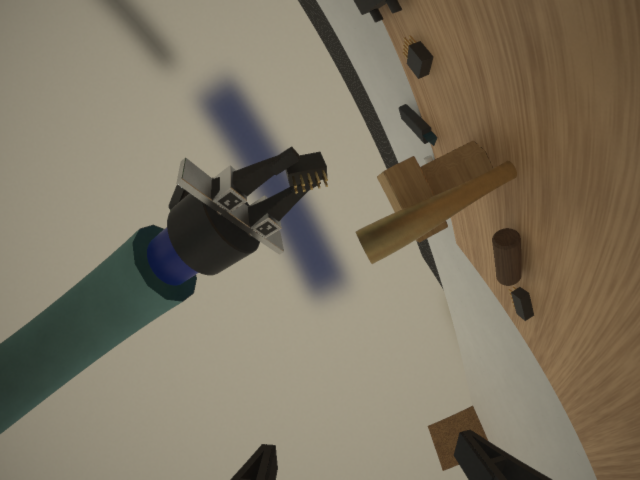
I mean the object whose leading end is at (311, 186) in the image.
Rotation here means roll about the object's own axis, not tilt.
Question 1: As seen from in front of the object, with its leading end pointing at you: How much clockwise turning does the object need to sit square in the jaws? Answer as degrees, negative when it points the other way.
-28

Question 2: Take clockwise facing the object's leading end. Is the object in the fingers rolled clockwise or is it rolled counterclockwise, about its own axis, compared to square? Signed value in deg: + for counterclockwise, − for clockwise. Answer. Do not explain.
-28

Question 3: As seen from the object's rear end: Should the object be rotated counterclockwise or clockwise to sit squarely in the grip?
clockwise

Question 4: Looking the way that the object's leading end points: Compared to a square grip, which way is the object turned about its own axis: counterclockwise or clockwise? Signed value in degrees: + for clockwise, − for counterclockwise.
-28
